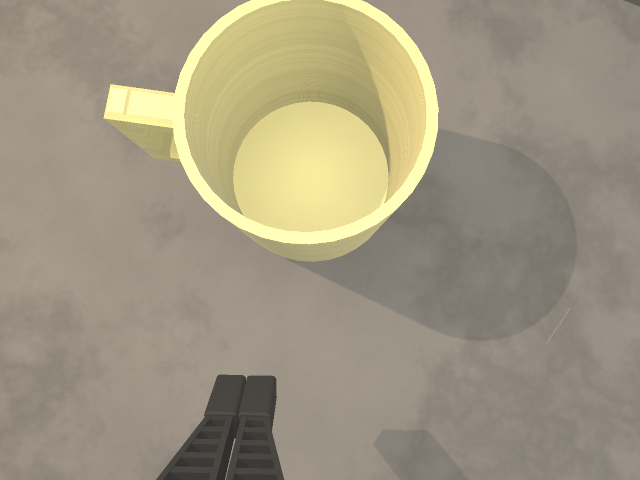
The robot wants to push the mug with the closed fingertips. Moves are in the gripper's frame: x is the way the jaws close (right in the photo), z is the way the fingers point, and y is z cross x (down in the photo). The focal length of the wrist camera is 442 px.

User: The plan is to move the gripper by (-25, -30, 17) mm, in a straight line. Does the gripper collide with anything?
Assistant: No.

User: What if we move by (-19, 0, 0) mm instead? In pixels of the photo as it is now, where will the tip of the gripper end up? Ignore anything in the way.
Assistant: (185, 385)

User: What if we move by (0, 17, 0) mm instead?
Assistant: (249, 427)

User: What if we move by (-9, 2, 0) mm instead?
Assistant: (218, 390)

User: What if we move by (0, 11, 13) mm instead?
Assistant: (255, 384)
